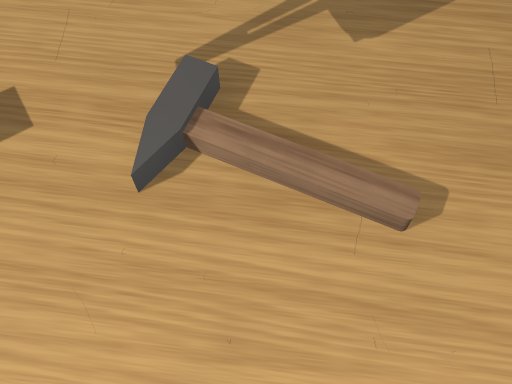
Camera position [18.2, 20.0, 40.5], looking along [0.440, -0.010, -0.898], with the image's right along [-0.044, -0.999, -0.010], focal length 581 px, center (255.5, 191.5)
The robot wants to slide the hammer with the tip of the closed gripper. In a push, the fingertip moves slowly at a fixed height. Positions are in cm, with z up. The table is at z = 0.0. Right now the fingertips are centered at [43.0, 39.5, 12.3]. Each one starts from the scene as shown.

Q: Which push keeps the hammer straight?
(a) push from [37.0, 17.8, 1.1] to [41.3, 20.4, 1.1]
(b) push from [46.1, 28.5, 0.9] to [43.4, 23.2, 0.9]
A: (b)

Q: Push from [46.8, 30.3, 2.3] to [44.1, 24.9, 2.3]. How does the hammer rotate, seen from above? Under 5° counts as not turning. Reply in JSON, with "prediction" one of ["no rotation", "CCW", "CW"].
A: {"prediction": "no rotation"}

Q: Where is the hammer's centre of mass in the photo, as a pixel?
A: [188, 119]
